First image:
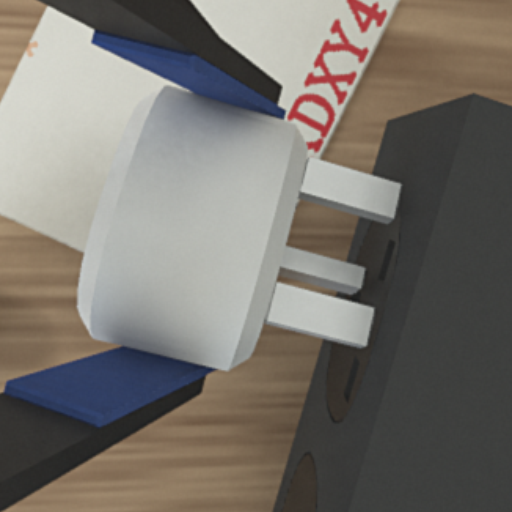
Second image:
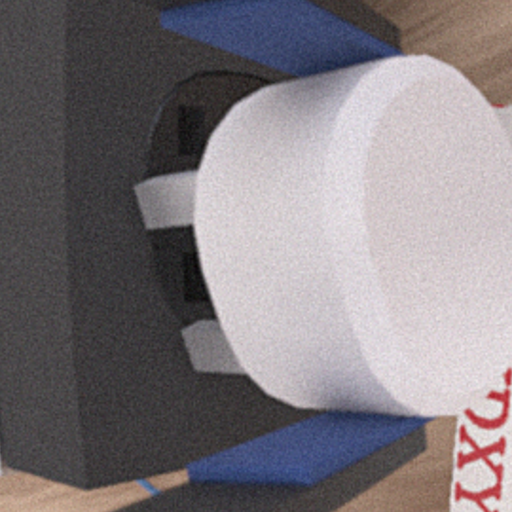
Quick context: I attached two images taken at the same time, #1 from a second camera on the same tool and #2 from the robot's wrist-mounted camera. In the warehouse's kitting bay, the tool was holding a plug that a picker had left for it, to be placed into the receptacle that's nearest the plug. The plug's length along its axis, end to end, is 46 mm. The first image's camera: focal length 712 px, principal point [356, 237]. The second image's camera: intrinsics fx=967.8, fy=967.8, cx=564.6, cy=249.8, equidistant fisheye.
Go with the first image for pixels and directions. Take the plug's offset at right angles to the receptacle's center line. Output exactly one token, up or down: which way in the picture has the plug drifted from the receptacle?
up

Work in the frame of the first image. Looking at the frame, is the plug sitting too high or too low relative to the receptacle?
Too high

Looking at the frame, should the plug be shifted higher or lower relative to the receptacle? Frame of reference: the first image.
Lower

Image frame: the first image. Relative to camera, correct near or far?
Far
